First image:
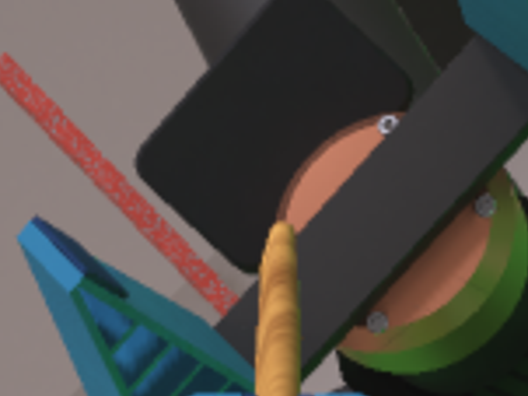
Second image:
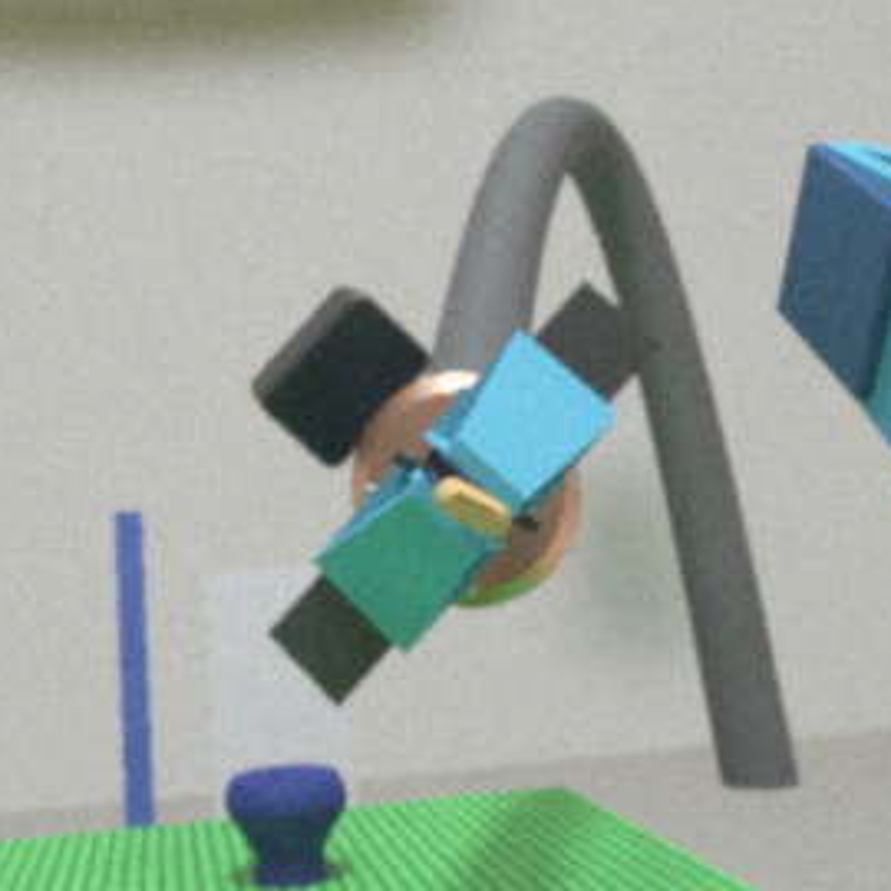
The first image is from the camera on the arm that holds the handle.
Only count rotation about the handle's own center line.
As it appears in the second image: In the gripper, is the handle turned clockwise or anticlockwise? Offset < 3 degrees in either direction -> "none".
anticlockwise

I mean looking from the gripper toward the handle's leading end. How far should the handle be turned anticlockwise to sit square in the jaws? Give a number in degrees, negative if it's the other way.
17

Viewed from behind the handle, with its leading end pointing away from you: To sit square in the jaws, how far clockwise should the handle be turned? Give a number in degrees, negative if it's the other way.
-17

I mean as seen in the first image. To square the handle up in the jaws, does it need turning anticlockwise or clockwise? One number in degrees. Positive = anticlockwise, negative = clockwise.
17

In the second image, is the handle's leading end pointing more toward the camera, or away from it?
toward
